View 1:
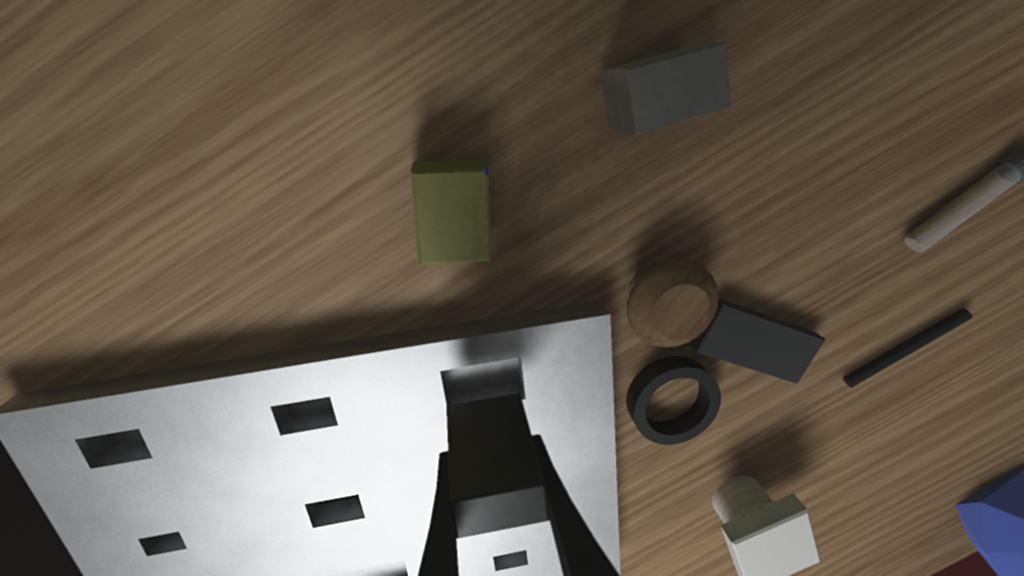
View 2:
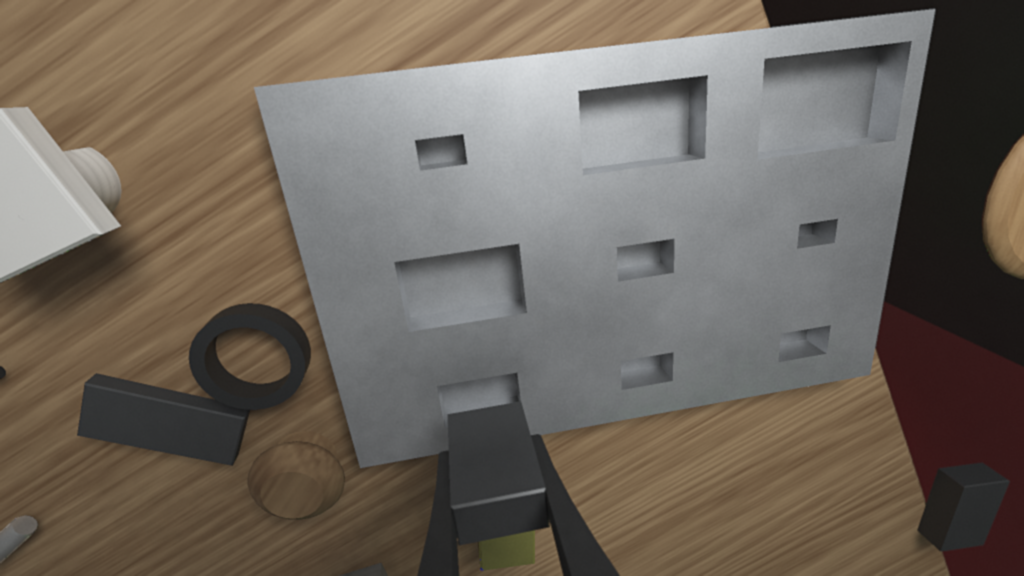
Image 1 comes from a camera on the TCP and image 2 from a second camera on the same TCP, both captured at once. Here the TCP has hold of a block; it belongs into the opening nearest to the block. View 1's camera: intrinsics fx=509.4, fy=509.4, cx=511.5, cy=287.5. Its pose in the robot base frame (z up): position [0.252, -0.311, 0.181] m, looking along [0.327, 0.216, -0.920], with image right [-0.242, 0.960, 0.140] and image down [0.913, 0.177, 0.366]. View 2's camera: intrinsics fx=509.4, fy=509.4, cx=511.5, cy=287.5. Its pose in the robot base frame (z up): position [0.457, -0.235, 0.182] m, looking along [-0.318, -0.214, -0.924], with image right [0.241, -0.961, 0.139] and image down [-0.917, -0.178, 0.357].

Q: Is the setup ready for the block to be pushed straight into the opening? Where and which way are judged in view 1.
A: Yes. It's lined up and straight, so guide it straight in.
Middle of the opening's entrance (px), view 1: (483, 385)
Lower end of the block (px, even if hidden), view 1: (485, 414)
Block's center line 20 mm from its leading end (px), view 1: (491, 453)
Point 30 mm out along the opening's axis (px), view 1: (492, 435)
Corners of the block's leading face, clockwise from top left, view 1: (447, 405), (518, 393), (522, 423), (453, 435)
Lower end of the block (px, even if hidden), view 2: (487, 423)
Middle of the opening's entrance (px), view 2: (480, 400)
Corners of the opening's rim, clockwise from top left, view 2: (436, 386), (517, 372), (522, 413), (444, 427)
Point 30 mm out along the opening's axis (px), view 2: (488, 451)
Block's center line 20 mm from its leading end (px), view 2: (492, 460)
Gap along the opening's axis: 16.8 mm
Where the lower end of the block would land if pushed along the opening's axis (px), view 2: (482, 397)
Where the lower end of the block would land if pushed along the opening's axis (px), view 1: (481, 388)
